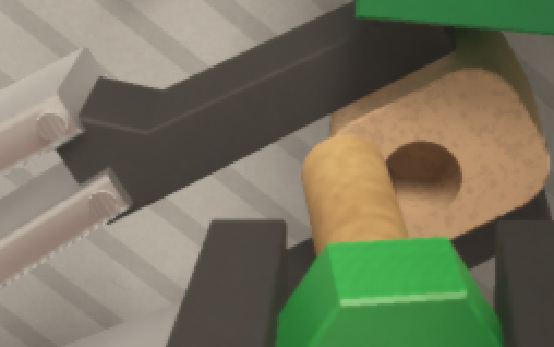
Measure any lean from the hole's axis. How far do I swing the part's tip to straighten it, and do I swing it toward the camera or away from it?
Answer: 5°, away from the camera

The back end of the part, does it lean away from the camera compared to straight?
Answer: Yes

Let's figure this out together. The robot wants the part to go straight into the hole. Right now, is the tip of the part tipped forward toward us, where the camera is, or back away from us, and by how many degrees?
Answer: Forward toward us, 5 degrees.

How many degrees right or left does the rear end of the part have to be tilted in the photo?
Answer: 9° left.

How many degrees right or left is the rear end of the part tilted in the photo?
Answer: 9° right.

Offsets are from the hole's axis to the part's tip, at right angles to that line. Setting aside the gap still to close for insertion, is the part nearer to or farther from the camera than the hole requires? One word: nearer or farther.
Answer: nearer

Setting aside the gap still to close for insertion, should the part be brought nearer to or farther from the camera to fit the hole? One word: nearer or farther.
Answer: farther

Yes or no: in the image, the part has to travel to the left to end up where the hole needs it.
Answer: No

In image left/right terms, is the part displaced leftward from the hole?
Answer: Yes

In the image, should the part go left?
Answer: No
